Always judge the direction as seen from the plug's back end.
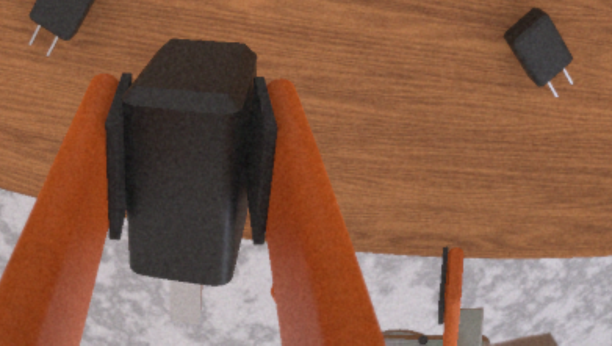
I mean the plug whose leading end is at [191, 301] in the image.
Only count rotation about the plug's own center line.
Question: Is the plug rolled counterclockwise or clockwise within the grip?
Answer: Clockwise

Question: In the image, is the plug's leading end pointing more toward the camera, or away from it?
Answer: Away

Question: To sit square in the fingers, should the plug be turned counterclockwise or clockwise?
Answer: Counterclockwise
